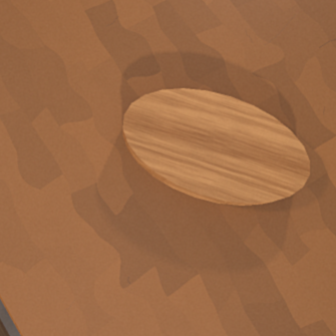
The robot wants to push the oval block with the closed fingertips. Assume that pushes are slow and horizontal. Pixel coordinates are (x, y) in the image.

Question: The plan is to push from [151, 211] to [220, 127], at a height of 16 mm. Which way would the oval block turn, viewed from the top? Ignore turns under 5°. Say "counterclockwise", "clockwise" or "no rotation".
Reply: clockwise
